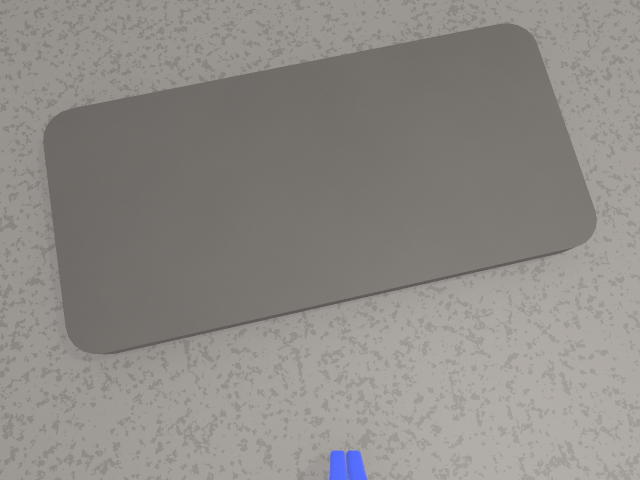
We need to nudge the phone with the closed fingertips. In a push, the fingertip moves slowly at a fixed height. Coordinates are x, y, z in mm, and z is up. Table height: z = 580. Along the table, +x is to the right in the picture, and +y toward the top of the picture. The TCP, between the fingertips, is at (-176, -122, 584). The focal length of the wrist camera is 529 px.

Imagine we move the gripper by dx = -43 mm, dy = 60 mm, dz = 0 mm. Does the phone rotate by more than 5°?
Yes
